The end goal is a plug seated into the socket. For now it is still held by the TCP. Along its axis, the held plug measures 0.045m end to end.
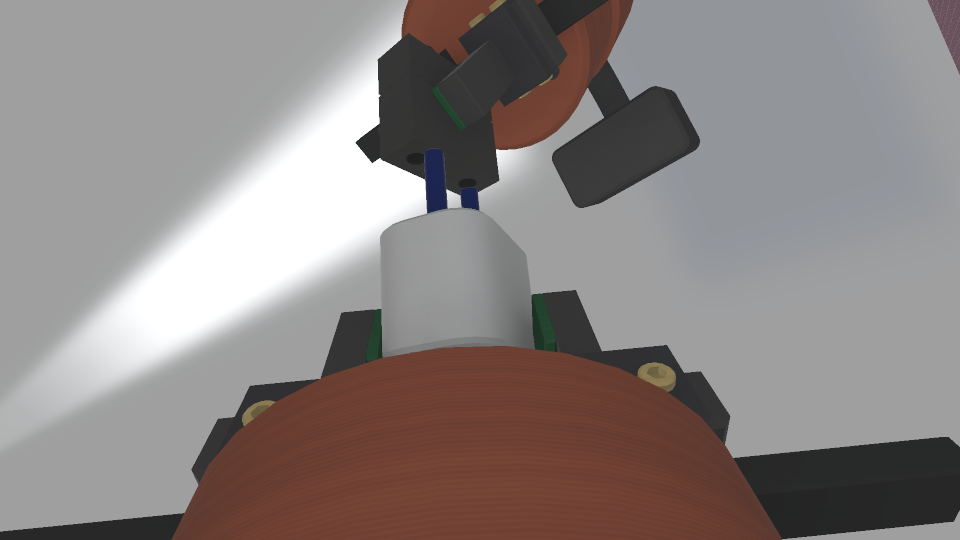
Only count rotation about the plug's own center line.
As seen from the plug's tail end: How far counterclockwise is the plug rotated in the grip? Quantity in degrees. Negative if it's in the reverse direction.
21
